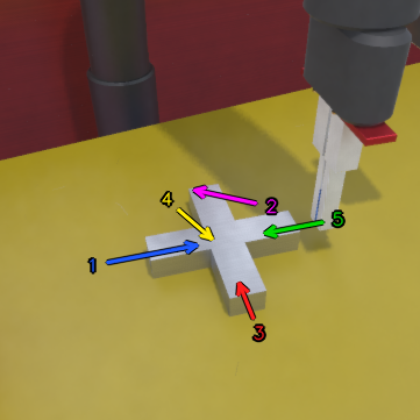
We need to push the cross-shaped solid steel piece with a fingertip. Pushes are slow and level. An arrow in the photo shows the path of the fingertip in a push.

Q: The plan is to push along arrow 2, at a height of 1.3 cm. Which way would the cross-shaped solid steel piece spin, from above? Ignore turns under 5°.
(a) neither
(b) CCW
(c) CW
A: b
